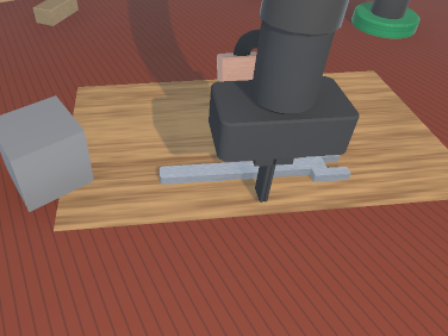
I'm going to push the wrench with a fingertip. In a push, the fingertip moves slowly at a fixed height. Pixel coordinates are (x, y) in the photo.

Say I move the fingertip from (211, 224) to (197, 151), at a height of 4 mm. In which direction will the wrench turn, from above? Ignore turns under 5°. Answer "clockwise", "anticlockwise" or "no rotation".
clockwise
